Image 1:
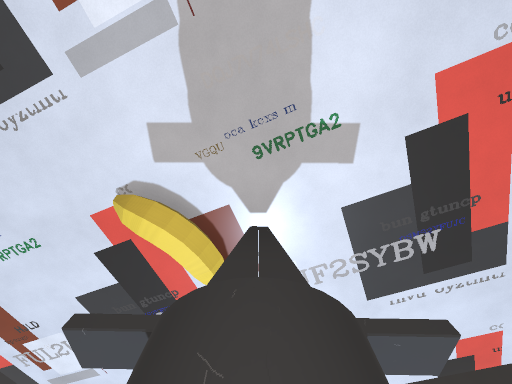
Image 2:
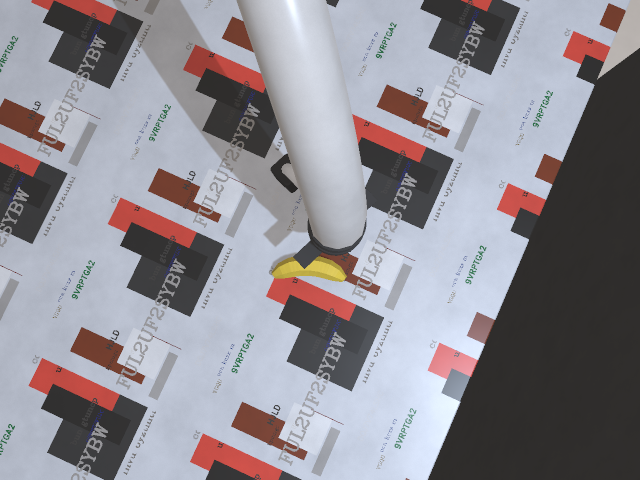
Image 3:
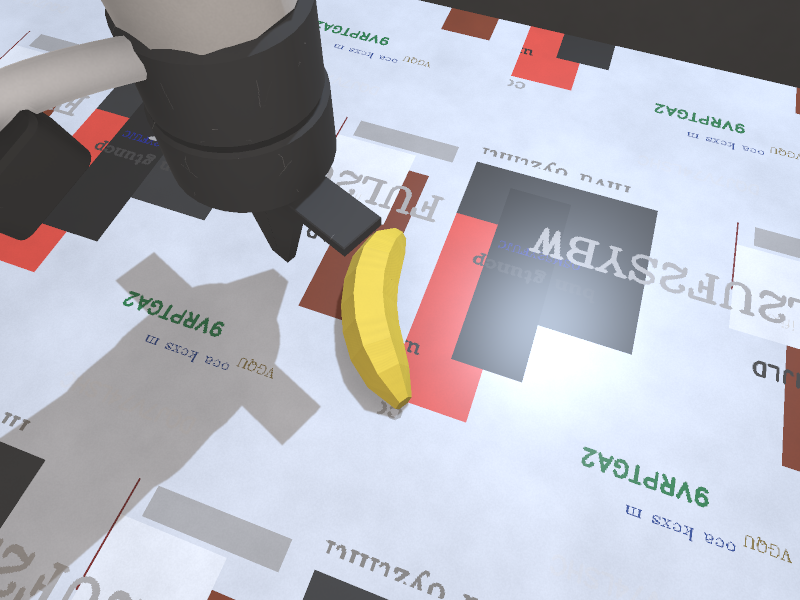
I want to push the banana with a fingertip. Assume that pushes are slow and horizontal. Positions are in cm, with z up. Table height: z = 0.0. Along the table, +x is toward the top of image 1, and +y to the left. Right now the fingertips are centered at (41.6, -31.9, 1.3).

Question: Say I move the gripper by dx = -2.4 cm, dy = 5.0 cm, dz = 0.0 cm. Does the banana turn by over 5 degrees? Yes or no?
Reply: Yes

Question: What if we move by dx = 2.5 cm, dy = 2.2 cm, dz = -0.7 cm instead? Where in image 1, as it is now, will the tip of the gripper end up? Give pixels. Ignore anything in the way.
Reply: (228, 193)
